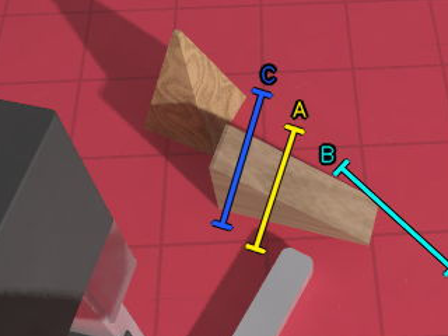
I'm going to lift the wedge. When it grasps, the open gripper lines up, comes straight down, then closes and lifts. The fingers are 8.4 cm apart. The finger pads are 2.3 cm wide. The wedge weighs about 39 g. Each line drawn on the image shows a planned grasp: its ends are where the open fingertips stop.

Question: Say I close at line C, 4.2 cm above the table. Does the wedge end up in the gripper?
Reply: Yes
